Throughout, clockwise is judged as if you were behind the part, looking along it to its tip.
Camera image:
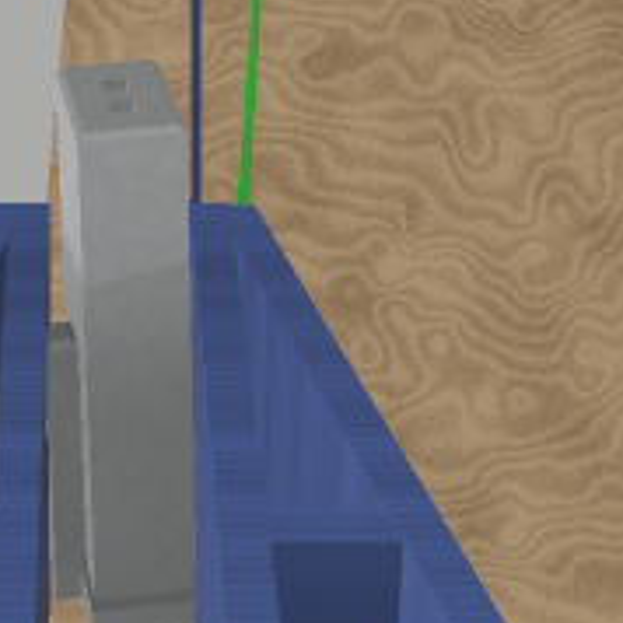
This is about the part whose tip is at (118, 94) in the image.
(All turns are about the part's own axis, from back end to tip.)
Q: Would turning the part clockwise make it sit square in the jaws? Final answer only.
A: no
